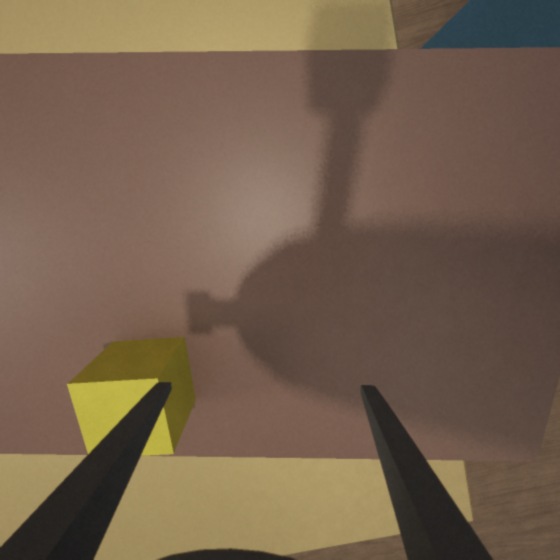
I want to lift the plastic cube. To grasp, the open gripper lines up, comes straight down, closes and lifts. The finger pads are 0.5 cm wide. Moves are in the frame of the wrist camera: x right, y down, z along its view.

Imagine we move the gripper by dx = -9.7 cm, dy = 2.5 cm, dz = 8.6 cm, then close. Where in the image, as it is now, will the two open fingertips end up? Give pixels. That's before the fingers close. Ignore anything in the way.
(79, 382) and (204, 384)

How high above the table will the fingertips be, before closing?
2.5 cm

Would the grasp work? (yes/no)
yes

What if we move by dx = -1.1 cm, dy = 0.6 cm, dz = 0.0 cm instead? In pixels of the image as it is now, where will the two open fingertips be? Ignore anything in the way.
(150, 396) and (339, 400)

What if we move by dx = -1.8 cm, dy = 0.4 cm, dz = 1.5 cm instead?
(146, 384) and (320, 387)
